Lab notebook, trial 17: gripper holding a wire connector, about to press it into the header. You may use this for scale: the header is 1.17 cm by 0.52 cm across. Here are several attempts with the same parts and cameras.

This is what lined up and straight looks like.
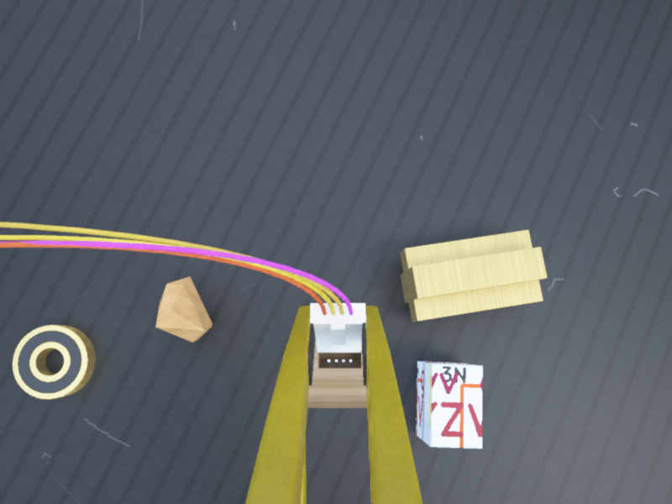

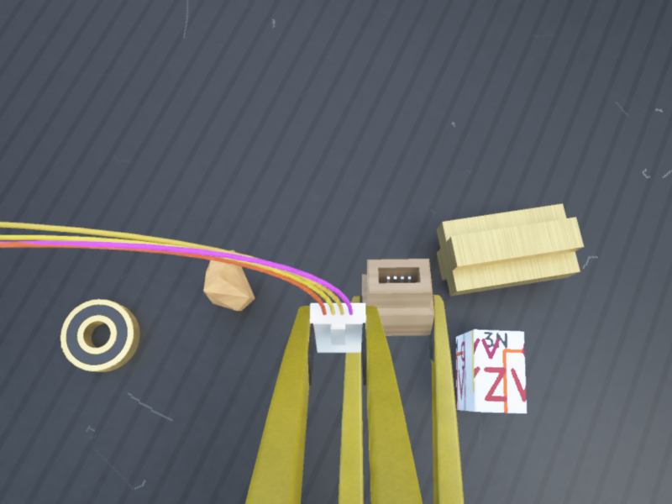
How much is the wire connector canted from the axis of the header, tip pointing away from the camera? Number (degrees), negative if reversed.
5
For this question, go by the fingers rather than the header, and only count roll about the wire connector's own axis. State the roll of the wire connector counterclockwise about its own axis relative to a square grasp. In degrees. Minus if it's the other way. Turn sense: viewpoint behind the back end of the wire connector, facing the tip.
0
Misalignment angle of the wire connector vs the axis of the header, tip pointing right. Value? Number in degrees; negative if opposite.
-1
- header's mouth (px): [399, 275]
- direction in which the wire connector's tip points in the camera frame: [0.01, 0.48, 0.88]

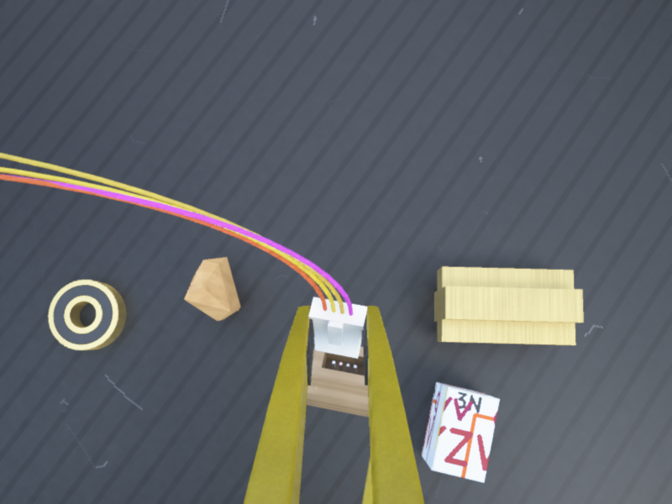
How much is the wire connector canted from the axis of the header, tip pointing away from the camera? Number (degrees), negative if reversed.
-2
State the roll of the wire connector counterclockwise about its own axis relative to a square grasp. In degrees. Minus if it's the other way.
-11
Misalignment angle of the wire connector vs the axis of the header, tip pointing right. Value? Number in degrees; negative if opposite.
-1
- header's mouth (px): [344, 362]
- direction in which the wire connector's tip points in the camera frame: [0.00, 0.52, 0.85]

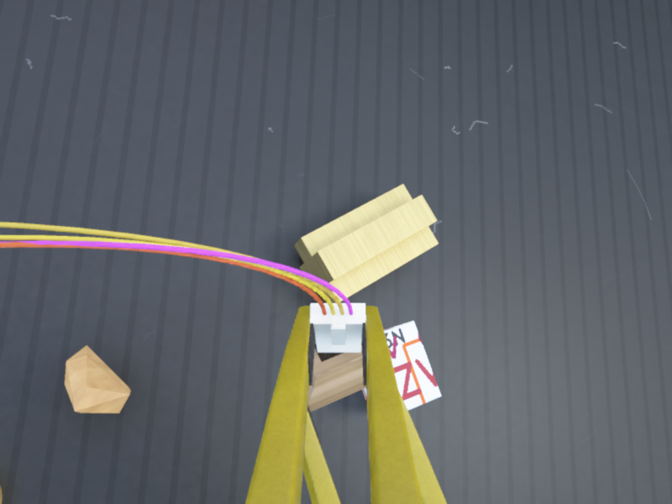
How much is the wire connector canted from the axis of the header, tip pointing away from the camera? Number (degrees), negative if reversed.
4
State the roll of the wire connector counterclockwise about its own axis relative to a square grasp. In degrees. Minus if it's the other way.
0
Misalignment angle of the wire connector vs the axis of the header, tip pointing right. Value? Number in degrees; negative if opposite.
5
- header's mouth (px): [337, 344]
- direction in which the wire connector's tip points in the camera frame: [0.01, 0.48, 0.88]

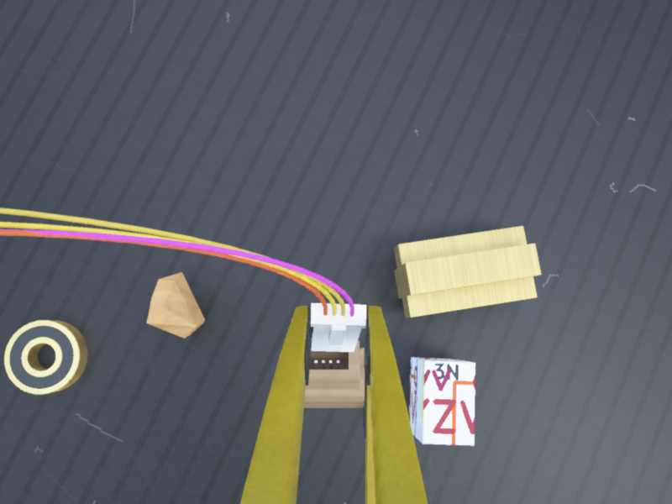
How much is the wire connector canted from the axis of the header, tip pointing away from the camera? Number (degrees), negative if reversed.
1
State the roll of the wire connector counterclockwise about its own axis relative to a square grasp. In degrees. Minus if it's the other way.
0
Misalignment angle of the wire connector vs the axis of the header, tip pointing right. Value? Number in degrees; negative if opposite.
-6
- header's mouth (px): [326, 360]
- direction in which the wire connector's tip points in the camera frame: [-0.09, 0.46, 0.88]

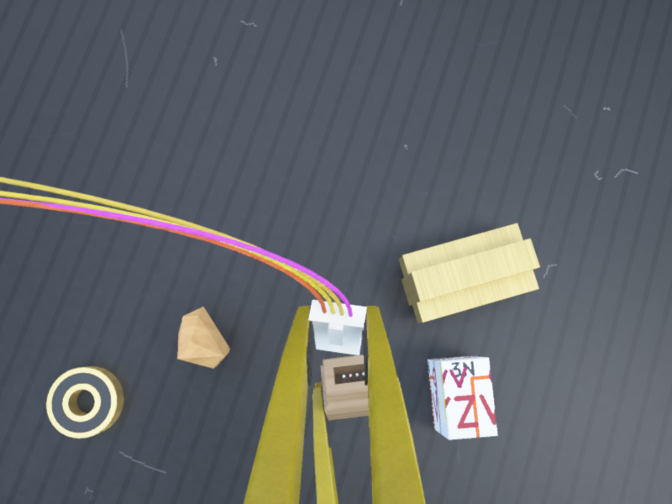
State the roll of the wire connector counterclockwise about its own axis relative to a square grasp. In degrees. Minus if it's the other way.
-9
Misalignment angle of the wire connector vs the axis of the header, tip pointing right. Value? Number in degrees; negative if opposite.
-3
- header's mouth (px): [353, 373]
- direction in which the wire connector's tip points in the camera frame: [0.01, 0.48, 0.88]

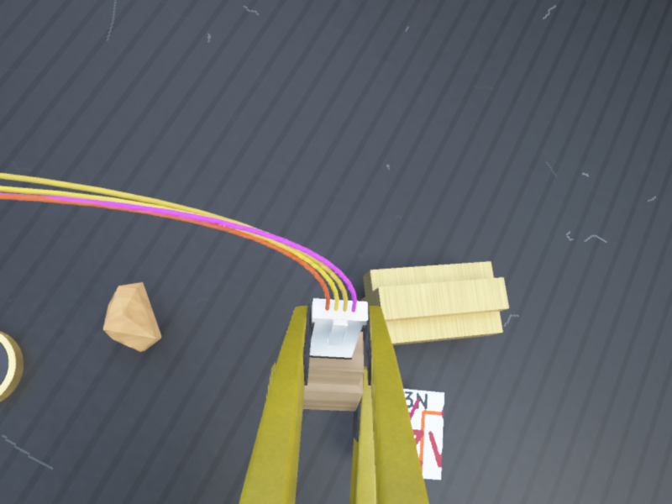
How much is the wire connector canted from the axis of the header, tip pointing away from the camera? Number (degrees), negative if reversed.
0
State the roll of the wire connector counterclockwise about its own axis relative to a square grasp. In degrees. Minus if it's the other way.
0
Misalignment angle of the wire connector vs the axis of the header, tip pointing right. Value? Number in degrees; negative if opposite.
0
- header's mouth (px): [329, 349]
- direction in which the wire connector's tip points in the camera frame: [-0.13, 0.57, 0.81]

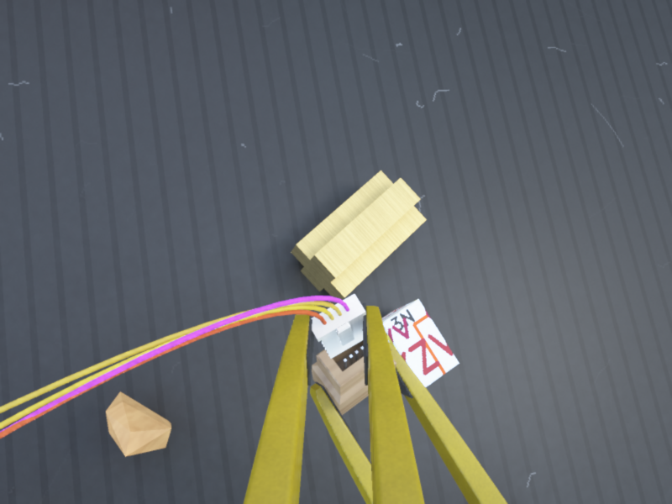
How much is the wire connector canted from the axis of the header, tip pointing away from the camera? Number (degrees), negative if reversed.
5
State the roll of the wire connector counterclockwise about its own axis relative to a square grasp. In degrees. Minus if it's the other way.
29
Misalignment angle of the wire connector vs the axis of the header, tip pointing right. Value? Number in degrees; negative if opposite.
5
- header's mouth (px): [353, 352]
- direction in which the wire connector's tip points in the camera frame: [0.11, 0.40, 0.91]
